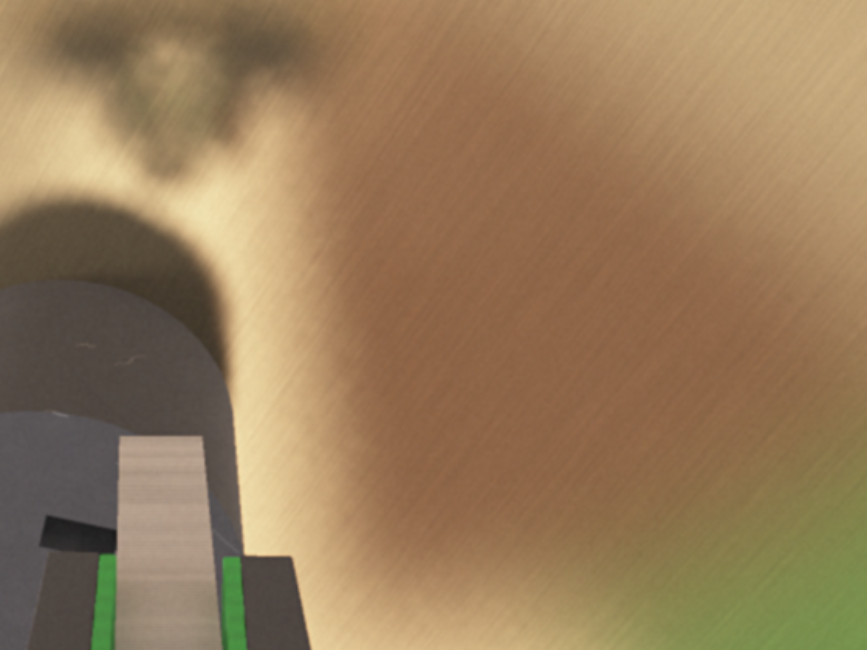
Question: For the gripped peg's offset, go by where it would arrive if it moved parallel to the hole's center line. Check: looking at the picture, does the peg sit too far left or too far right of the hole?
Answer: Too far right

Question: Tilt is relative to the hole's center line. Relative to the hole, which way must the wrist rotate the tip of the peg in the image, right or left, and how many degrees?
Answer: Right, 2 degrees

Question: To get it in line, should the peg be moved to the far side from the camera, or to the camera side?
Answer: To the far side from the camera, 19.2 mm.

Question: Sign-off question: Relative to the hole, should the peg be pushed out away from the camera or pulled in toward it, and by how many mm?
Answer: Out away from the camera, 19.2 mm

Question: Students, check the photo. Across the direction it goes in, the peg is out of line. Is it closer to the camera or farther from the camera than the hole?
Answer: Closer

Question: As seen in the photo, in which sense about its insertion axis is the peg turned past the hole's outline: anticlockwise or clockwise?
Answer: anticlockwise
